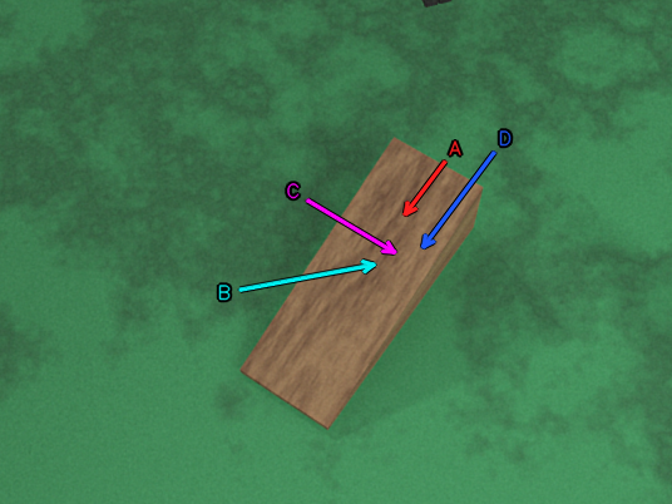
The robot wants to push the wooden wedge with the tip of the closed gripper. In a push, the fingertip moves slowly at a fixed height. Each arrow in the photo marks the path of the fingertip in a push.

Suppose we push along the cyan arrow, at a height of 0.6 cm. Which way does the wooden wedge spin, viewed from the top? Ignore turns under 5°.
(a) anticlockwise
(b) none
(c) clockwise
a
